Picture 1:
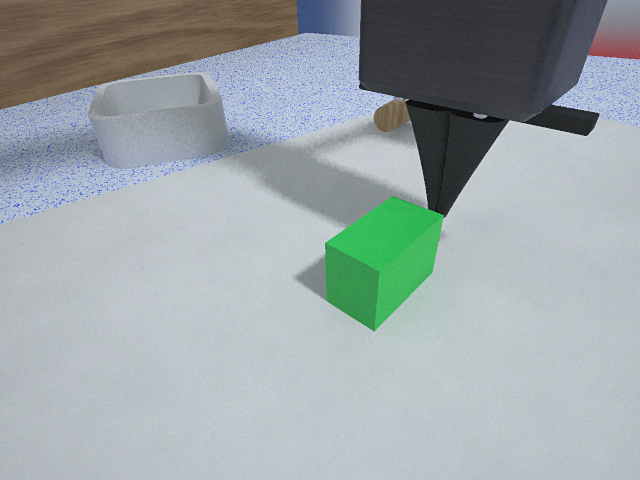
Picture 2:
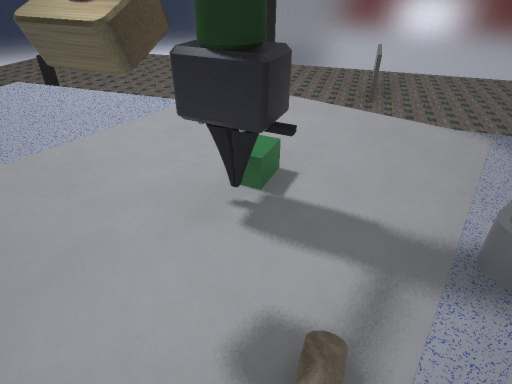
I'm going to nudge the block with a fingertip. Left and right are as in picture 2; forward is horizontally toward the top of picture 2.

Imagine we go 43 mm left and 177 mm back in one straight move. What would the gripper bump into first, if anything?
Nothing
